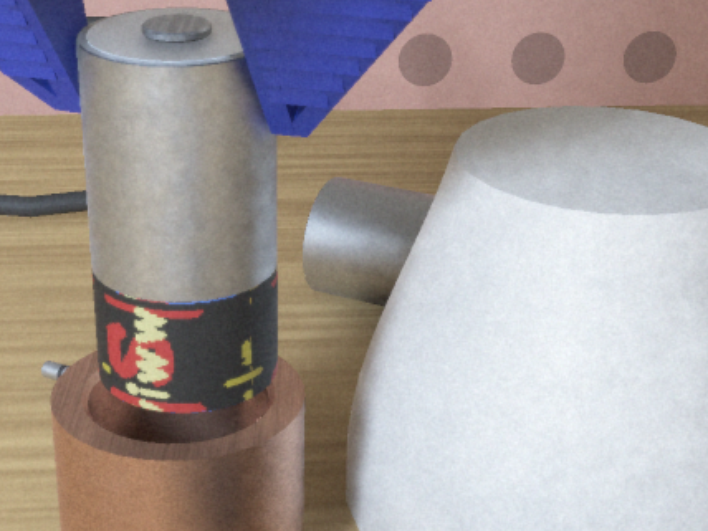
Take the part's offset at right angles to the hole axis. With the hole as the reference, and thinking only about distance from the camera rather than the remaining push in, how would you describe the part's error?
Closer to the camera than the target
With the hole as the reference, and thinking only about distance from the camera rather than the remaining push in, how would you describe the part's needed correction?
Further from the camera
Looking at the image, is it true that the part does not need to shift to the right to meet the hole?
Yes
